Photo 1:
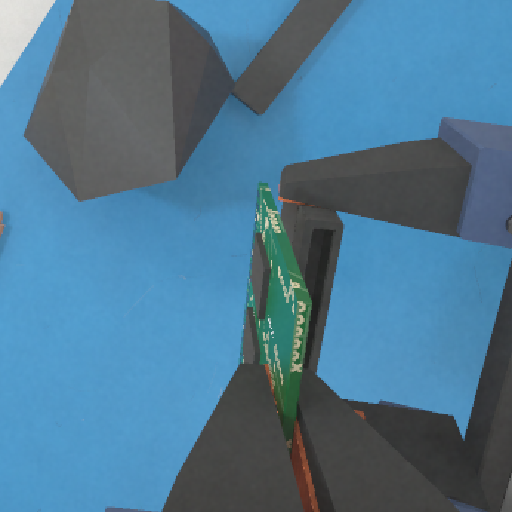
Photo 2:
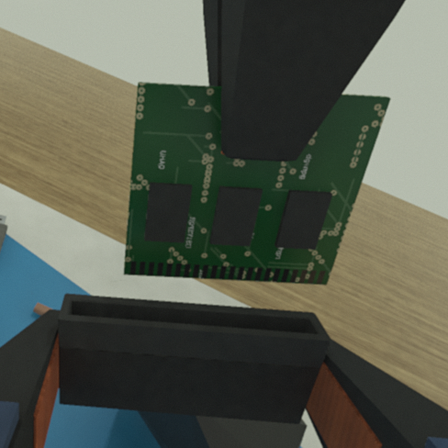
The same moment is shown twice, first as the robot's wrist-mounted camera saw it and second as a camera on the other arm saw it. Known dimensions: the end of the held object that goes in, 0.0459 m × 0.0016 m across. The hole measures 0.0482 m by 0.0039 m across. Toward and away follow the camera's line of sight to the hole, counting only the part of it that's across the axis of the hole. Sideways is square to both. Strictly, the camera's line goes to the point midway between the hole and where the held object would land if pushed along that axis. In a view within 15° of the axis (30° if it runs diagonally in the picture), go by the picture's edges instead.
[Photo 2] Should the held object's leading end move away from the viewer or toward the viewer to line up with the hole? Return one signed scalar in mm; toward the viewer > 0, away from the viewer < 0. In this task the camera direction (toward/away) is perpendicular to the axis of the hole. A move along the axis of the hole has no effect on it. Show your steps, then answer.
Photo 2: leading end at (224, 278), hole at (191, 315)
Photo 1: leading end at (250, 295), hole at (303, 343)
Let g be the gap along the axis, d the offset away from photo 2's camera, and s the offset to the right in photo 2
s ≈ 5.2 mm
In photo 2 it looks 9.7 mm out along the axis: 0.74 g + 0.67 d - 0.03 s = 9.7
In photo 1 it looks -10.5 mm out along the axis: 0.57 g - 0.55 d - 0.61 s = -10.5
Solving: g = 0.6 mm, d = 14.0 mm
Answer: 14.0
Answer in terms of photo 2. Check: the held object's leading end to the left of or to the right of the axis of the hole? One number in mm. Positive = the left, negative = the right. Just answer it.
-5.2
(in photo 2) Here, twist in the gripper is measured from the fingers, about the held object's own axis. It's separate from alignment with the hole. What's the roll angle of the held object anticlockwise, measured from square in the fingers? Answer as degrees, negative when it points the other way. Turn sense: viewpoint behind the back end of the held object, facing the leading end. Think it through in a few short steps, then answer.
Across its leading end, its midline runs from (125, 273) to (323, 283)
Square in the fingers, that would run from (125, 273) to (323, 283)
So it's rolled about 0°
Answer: 0
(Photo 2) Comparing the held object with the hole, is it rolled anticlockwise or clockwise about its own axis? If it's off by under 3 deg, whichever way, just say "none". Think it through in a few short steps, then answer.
Across its leading end, its midline runs from (125, 273) to (323, 283)
Matched to the hole, that would run from (125, 270) to (324, 285)
So it's rolled about 2° anticlockwise
Answer: none
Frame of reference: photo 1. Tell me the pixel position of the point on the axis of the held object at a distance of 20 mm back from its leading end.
(261, 359)
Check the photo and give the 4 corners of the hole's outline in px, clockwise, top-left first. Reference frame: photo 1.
(313, 228), (334, 230), (293, 447), (274, 445)
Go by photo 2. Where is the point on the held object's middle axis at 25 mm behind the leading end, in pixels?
(245, 177)
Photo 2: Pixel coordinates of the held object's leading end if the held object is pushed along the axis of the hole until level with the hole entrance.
(224, 280)
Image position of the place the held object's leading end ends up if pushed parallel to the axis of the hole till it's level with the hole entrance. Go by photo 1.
(249, 293)
